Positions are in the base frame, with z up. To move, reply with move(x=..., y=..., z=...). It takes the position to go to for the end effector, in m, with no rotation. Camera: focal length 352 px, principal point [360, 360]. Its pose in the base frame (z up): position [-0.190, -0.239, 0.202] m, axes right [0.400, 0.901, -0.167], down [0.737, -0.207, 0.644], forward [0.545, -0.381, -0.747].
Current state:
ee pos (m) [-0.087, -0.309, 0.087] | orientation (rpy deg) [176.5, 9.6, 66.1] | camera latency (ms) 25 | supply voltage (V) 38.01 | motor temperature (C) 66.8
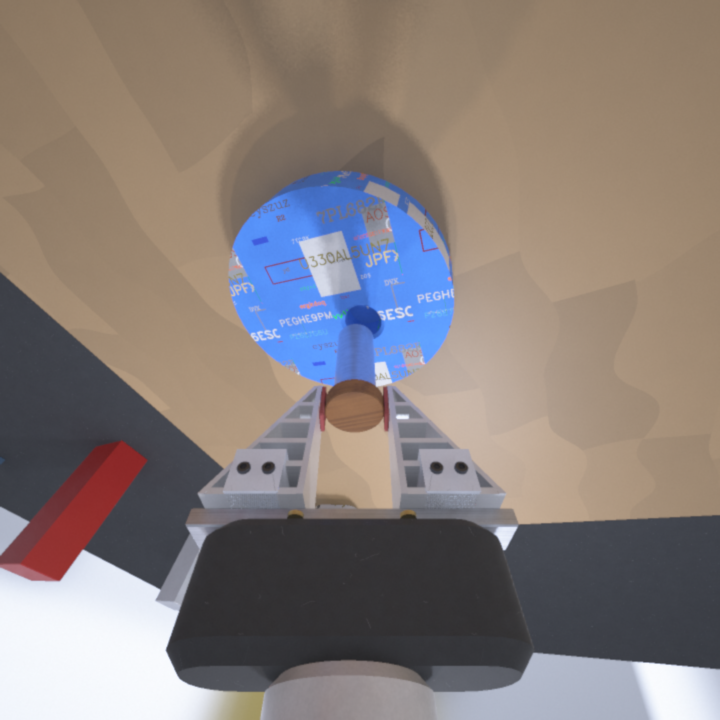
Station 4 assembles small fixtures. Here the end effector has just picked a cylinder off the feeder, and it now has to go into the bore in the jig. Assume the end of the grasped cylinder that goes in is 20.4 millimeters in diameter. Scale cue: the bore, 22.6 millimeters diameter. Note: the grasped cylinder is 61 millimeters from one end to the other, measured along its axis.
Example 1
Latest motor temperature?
66.8 C
